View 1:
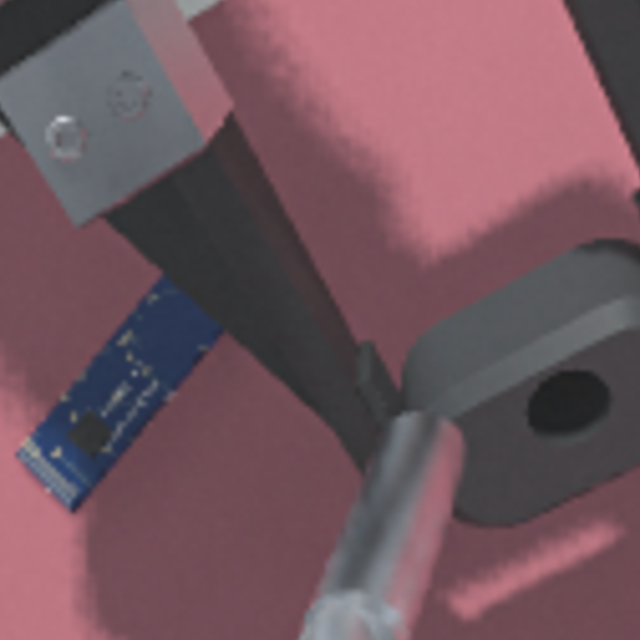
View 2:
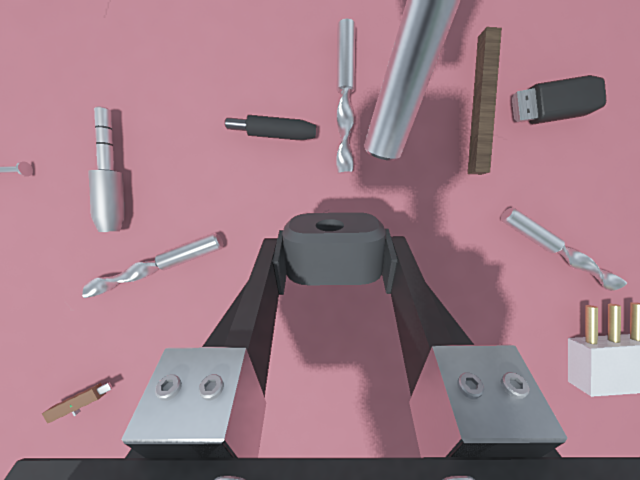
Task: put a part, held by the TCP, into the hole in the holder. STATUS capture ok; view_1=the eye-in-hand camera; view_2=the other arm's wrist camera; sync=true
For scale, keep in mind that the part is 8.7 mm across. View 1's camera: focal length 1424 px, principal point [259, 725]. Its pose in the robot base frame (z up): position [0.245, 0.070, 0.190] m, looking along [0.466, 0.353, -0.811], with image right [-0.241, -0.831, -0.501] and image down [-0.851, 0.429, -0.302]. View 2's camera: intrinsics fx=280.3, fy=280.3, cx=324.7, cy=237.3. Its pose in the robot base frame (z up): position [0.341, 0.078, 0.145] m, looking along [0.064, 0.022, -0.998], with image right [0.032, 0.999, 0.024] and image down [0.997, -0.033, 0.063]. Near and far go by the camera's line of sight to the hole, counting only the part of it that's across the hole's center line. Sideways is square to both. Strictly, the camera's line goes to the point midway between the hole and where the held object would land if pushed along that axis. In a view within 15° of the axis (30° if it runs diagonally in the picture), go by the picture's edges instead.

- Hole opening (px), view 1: [569, 408]
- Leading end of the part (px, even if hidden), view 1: [423, 449]
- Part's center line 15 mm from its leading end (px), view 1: [393, 531]
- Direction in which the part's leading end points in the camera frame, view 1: [0.26, -0.63, 0.74]
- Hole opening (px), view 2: [329, 225]
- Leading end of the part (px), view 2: [380, 154]
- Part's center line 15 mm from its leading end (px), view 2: [405, 82]
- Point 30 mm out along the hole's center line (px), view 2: [328, 130]
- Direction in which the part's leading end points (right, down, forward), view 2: [-0.21, 0.78, 0.58]
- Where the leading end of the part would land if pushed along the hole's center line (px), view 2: [373, 254]
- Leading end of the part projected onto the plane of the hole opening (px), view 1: [397, 324]
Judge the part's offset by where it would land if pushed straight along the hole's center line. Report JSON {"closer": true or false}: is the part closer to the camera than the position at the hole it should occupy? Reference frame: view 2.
{"closer": true}
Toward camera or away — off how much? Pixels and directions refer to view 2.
18 mm toward the camera.
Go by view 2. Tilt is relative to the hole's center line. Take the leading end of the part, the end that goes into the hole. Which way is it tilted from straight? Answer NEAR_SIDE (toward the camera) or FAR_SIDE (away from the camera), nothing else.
FAR_SIDE
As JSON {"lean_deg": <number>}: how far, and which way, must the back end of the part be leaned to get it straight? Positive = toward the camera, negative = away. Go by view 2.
{"lean_deg": -7.9}
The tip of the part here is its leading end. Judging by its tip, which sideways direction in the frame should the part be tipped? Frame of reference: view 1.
Left
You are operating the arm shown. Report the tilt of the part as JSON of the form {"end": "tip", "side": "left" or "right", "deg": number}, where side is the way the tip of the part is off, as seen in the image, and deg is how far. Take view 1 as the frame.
{"end": "tip", "side": "right", "deg": 14.7}
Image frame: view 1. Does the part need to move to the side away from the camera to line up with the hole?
Yes
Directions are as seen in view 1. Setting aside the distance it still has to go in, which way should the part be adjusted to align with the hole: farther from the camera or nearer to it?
Farther
